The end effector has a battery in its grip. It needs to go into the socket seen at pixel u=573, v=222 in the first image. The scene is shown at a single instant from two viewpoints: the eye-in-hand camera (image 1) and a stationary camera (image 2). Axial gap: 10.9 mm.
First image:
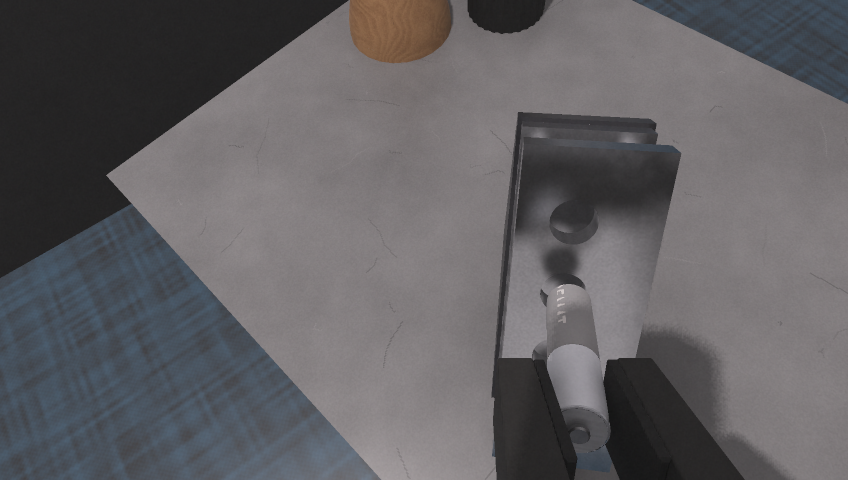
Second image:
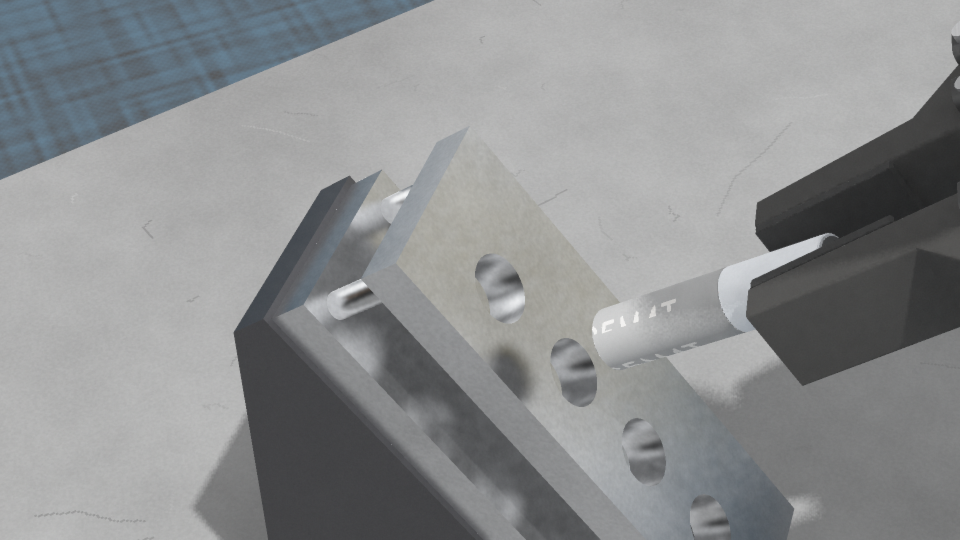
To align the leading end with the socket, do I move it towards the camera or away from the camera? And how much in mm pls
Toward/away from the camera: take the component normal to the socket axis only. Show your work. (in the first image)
The first image: leading end at x=568, y=302, socket at x=573, y=222
The second image: leading end at x=611, y=339, socket at x=500, y=288
Let g be the gap along the axis, d the offset away from the first image's camera, and s the offset to the right in the first image
s ≈ -5.6 mm
In the first image it looks 18.5 mm out along the axis: 0.38 g + 0.93 d + 0.05 s = 18.5
In the second image it looks 13.6 mm out along the axis: 0.79 g + 0.46 d + 0.41 s = 13.6
Solving: g = 11.0 mm, d = 15.7 mm
Answer: 15.7 mm towards

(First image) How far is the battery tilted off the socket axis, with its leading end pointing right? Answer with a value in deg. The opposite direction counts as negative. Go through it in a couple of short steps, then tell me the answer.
Leading end at x=568, y=302
30 mm back along its center line: x=574, y=379
If it were straight, that would be at x=583, y=379
The difference has a component of 8.6 px left
At about 5.31 px/mm, that's 8.6 / 5.31 = 1.6 mm
Its back end leans asin(1.6 / 30) = 3° that way, so its leading end points right
Answer: 3

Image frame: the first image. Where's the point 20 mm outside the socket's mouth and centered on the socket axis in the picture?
x=583, y=256

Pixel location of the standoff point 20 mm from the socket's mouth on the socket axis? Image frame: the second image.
x=593, y=249

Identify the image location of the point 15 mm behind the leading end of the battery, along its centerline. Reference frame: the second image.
x=683, y=316

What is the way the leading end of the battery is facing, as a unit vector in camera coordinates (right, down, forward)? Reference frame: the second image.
[-0.71, 0.27, 0.65]

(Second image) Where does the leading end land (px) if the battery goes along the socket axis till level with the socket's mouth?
x=561, y=358

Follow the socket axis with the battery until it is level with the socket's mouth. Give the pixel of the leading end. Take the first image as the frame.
x=564, y=281
